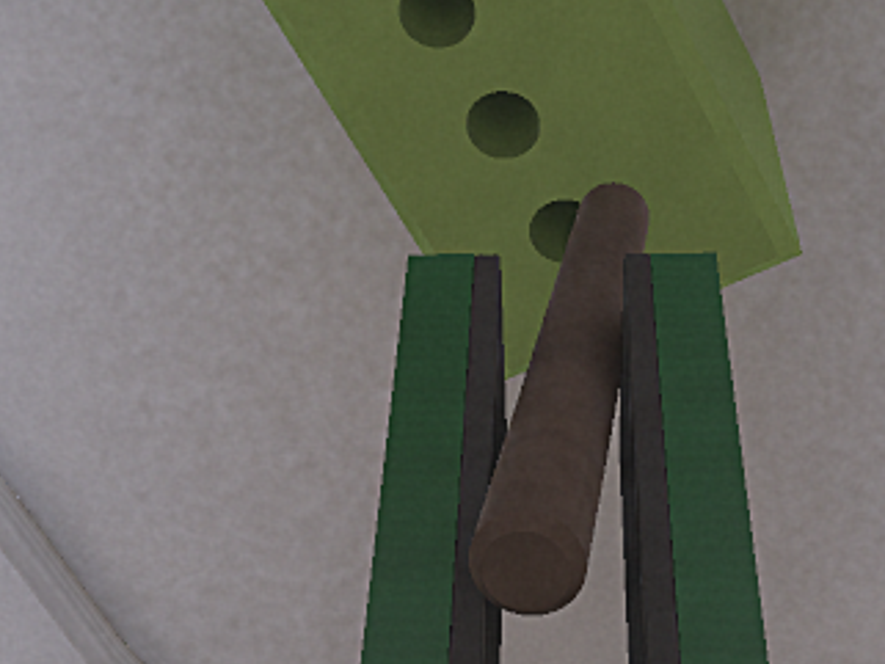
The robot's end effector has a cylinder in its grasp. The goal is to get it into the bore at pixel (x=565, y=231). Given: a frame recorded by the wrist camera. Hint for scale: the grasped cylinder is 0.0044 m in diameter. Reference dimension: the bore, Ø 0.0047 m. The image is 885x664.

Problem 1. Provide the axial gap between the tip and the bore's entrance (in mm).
4

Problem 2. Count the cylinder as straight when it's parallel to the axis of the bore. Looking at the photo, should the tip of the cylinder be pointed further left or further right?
It should be pointed further left.

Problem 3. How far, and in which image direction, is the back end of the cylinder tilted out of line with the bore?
5° to the left

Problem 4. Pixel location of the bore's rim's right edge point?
(601, 232)

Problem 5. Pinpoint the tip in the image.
(614, 213)

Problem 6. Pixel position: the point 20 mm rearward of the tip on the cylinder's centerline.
(582, 344)

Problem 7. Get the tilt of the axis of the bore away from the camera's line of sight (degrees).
29

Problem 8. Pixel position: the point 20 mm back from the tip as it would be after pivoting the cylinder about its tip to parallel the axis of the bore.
(617, 401)

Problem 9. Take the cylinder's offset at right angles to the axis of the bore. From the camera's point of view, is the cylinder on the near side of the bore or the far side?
The near side.

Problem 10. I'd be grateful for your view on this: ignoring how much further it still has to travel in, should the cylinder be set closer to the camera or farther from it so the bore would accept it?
farther

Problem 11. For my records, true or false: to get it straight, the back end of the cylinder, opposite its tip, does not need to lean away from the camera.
False

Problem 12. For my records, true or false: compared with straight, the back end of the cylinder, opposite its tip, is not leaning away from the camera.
True

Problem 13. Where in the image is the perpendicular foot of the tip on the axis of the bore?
(563, 265)

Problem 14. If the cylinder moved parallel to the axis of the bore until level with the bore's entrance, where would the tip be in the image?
(614, 181)
